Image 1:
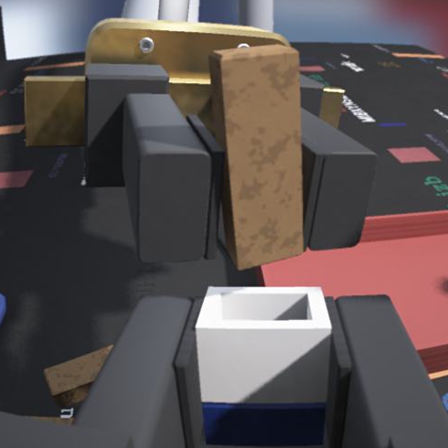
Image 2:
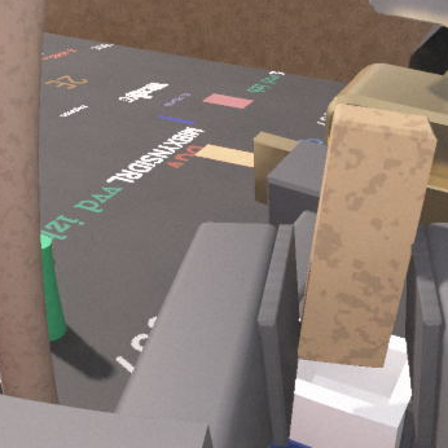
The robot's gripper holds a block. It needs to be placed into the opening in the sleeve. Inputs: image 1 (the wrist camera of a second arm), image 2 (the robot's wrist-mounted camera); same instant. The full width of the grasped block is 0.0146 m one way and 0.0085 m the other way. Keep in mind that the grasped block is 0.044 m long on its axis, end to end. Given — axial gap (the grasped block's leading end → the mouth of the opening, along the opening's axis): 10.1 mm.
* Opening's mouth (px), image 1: (264, 306)
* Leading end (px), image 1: (264, 254)
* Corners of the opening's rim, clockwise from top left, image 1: (221, 292), (307, 292), (313, 320), (214, 320)
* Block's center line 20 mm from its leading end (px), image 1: (259, 169)
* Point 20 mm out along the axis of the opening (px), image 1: (263, 216)
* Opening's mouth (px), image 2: (348, 364)
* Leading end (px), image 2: (339, 350)
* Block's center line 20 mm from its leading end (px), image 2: (358, 256)
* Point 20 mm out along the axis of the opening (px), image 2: (351, 295)
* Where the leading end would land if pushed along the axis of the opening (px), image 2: (338, 383)
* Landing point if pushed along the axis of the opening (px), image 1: (264, 296)
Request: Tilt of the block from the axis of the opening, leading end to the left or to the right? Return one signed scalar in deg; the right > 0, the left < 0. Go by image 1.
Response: 2.7
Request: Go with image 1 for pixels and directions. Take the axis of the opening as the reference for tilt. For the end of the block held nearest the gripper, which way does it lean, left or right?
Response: left
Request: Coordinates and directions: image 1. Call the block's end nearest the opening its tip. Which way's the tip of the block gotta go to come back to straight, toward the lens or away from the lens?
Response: Toward
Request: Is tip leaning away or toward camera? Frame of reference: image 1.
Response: away
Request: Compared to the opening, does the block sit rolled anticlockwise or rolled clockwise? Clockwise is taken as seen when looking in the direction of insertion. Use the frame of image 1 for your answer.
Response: Anticlockwise
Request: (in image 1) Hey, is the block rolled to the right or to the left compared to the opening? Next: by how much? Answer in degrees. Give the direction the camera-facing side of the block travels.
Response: 21.6° right
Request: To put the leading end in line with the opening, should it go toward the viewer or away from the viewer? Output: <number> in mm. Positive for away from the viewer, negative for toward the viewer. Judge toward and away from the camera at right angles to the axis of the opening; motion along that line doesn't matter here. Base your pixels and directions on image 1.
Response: -4.8
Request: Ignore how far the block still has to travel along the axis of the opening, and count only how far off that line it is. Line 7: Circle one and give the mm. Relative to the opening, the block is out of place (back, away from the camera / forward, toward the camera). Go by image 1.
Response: Back, away from the camera, 4.8 mm
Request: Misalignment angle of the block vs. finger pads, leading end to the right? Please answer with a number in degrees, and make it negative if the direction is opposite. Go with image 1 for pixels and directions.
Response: 9.9
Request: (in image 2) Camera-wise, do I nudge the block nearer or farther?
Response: farther
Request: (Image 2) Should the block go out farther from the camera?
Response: Yes
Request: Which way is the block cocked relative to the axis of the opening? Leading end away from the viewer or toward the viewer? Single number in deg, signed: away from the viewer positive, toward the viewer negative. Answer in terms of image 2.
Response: -12.4
